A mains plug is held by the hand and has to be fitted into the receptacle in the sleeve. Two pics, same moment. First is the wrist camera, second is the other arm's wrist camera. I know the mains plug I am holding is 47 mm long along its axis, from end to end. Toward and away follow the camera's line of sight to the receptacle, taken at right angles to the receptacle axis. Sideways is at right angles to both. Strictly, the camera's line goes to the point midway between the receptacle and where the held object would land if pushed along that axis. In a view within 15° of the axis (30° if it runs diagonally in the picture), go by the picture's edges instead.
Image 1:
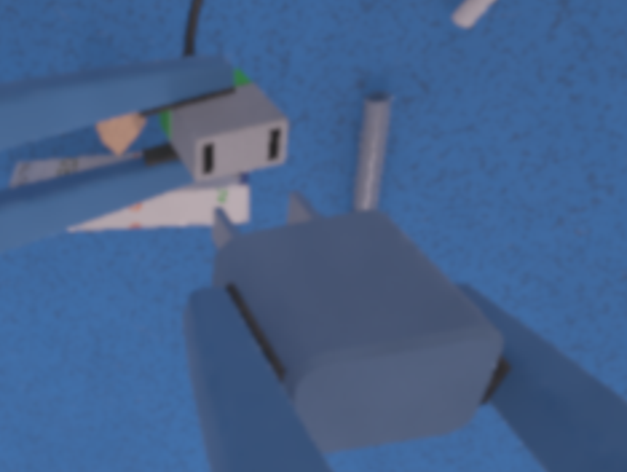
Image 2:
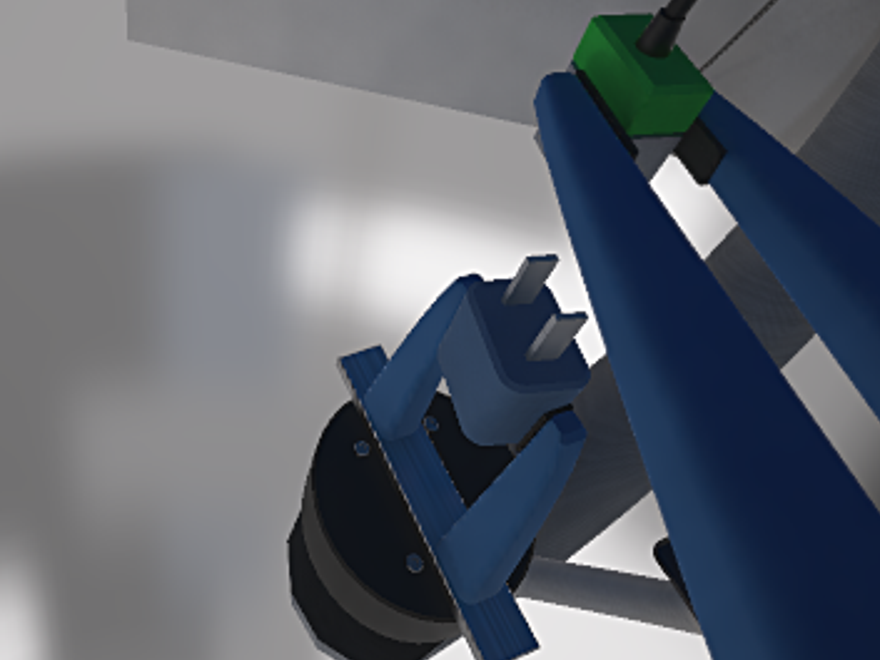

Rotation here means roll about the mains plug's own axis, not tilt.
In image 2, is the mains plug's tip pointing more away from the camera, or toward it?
Toward
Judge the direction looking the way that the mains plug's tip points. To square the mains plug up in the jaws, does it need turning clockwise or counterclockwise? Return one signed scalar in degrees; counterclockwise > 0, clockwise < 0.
-12.7
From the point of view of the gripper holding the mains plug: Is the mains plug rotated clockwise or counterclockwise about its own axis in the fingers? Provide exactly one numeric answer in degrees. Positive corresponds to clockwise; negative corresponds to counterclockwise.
-12.7
